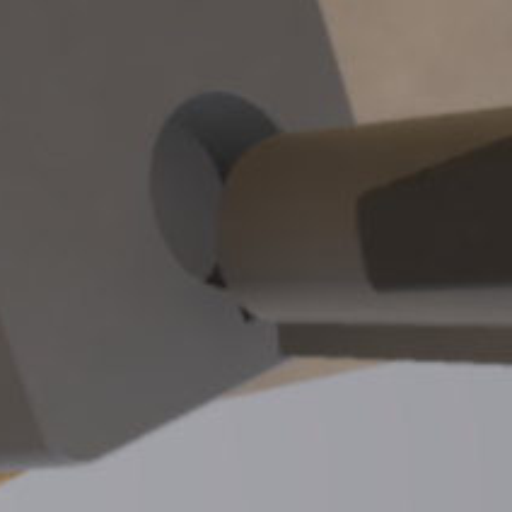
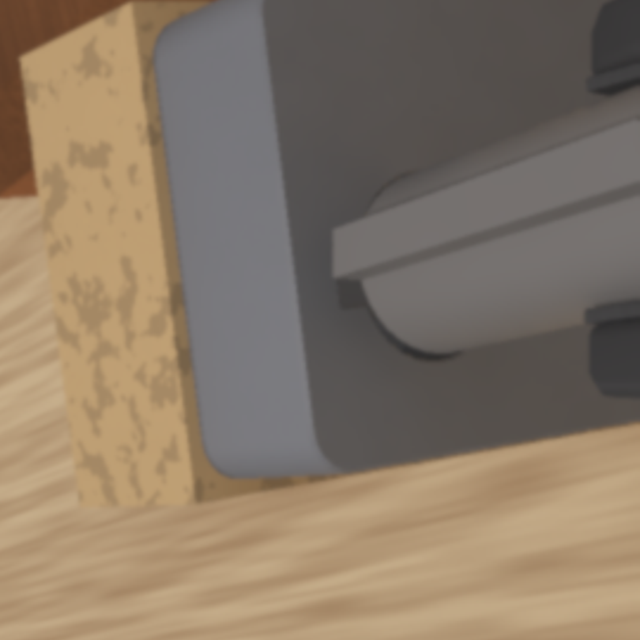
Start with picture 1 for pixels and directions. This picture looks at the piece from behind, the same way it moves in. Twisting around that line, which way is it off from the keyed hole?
Clockwise.
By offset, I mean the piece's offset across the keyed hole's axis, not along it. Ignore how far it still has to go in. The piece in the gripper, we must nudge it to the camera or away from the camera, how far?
To the camera, 0.8 mm.
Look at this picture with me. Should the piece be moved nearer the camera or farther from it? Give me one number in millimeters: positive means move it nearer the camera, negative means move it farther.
+0.8 mm
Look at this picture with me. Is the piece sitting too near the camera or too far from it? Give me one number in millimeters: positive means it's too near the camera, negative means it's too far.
-0.8 mm
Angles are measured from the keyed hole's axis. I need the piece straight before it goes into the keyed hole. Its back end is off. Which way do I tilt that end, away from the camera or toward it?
Away from the camera.
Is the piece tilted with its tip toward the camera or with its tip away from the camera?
It's tilted 2° with its tip away from the camera.
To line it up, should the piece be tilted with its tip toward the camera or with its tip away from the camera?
Tilt it 2° with its tip toward the camera.
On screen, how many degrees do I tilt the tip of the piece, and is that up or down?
7°, down
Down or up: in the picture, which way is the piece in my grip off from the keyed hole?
down
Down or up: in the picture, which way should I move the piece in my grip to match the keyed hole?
up
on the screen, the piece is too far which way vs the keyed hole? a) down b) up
a
